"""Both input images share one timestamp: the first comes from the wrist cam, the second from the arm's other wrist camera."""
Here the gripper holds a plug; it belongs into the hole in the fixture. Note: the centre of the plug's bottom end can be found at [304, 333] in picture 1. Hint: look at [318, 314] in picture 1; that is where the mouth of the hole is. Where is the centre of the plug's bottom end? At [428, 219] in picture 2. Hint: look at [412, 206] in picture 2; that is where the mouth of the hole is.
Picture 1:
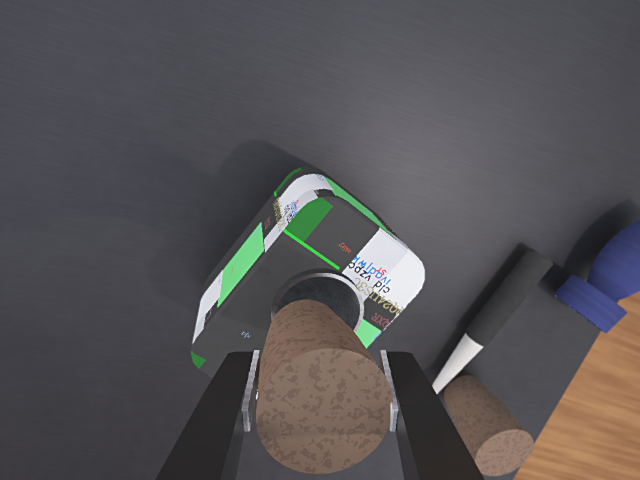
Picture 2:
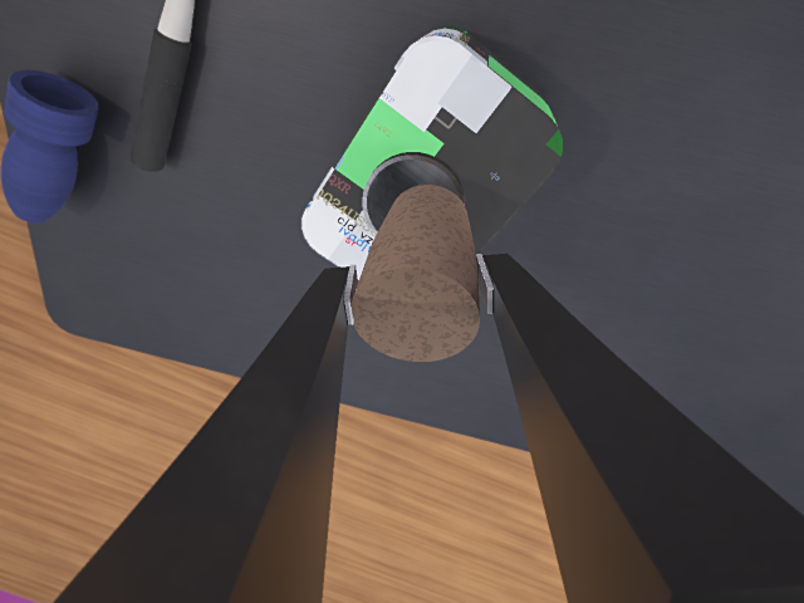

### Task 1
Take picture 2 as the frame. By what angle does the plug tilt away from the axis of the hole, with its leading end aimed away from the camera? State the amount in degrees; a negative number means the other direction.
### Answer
-10
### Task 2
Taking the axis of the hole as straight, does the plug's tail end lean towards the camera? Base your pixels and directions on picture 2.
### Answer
no
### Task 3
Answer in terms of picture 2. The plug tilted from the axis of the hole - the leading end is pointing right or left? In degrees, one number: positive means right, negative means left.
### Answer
-5
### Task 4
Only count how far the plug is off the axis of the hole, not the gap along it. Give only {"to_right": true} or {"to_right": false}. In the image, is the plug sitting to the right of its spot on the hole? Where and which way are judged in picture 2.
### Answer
{"to_right": true}
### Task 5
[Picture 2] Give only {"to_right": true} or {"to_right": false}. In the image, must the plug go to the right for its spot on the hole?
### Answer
{"to_right": false}
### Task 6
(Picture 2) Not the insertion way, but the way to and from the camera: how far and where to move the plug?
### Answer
2.0 mm farther from the camera
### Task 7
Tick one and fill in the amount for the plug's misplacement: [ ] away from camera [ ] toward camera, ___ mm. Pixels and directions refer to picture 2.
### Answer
Toward camera, 2.0 mm
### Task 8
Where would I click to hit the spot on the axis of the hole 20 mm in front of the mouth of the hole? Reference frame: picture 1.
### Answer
[329, 351]
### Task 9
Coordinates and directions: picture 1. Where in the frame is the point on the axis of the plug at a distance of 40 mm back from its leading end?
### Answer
[324, 408]
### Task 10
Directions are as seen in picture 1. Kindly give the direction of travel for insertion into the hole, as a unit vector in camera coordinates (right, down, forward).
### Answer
[-0.17, -0.37, 0.91]
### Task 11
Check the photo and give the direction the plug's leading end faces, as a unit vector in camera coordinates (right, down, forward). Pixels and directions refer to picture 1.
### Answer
[-0.15, -0.19, 0.97]
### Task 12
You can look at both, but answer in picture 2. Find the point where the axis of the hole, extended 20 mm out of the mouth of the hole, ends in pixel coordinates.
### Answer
[403, 232]
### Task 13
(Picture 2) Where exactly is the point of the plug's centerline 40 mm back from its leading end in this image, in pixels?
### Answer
[415, 313]
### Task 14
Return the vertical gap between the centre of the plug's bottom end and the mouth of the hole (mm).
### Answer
10.4 mm
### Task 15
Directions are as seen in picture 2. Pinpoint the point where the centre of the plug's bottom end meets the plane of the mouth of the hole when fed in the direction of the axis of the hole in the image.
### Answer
[432, 206]
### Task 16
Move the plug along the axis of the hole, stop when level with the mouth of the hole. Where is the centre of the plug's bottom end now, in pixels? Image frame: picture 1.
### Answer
[300, 315]
